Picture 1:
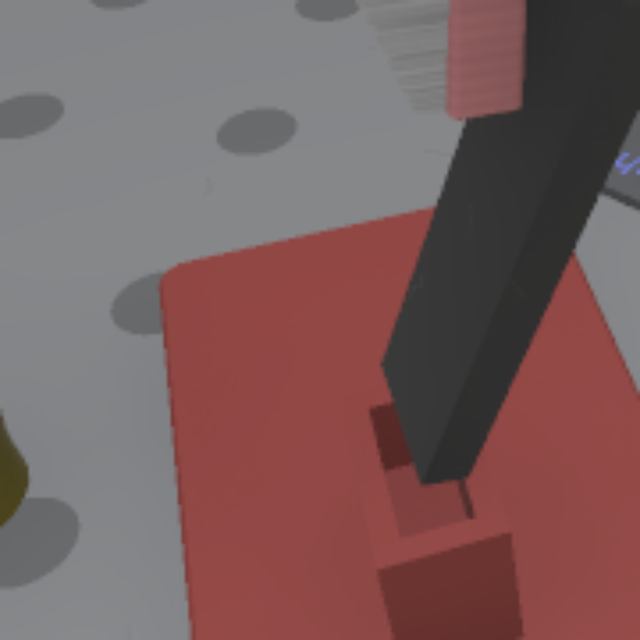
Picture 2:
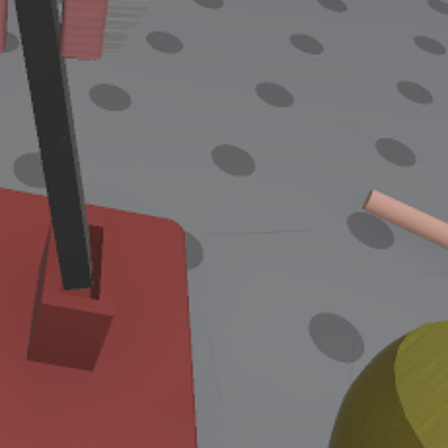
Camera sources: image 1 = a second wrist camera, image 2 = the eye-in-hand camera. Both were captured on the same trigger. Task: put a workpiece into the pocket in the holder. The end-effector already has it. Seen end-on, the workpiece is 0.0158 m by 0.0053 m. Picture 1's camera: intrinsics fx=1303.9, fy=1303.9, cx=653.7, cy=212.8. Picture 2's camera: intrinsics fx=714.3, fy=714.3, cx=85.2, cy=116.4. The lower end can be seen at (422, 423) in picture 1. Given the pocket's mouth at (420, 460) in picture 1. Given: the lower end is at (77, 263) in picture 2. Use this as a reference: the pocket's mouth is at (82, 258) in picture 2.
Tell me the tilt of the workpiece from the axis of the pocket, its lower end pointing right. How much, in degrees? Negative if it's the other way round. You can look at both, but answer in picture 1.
-19
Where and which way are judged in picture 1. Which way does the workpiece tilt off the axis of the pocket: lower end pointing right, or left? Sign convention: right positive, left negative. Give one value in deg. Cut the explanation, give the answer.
-19
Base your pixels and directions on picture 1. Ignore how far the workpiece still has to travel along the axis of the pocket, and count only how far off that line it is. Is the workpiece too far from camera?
Yes
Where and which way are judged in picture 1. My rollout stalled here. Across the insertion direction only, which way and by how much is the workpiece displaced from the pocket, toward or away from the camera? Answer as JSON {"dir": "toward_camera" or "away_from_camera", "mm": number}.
{"dir": "away_from_camera", "mm": 3}
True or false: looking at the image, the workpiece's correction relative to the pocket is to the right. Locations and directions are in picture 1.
False
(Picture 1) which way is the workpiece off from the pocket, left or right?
right
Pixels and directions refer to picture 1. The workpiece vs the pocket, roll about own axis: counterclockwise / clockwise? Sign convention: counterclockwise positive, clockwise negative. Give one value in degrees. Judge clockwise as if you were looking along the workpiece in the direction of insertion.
5
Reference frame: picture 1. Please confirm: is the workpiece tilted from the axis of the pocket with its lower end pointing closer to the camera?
no
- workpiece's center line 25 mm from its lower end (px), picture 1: (482, 273)
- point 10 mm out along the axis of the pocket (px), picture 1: (408, 398)
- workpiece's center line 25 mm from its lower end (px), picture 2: (60, 154)
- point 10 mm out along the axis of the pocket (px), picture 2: (92, 225)
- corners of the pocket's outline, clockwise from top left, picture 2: (66, 220), (103, 227), (99, 300), (58, 293)
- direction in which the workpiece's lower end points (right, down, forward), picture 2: [0.11, 0.87, 0.48]
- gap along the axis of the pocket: 2 mm
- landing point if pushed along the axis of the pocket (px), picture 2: (75, 269)
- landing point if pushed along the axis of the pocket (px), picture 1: (424, 436)
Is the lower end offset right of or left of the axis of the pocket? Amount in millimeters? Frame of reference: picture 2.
1 mm left
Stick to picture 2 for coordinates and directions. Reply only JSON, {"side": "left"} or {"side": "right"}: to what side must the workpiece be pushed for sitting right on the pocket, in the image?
{"side": "right"}
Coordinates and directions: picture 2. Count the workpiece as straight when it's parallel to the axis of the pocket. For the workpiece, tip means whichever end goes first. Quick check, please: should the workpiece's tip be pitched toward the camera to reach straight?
No
